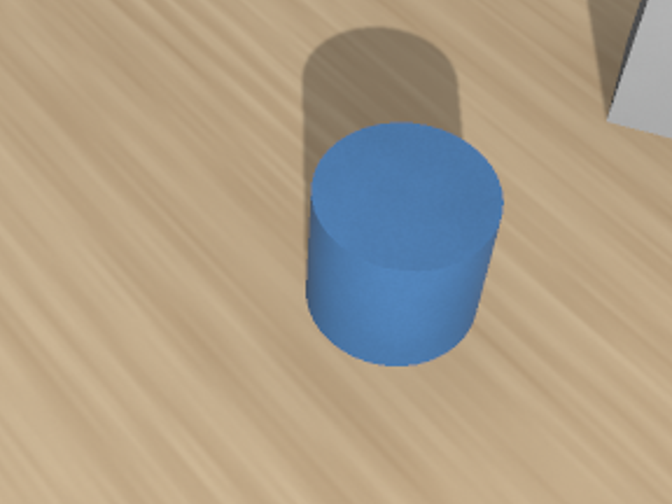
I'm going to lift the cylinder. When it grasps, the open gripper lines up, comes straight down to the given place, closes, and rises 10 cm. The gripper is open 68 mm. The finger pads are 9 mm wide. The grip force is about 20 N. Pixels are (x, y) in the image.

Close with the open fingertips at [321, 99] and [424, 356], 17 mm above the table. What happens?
It's held firmly, and lifts cleanly.
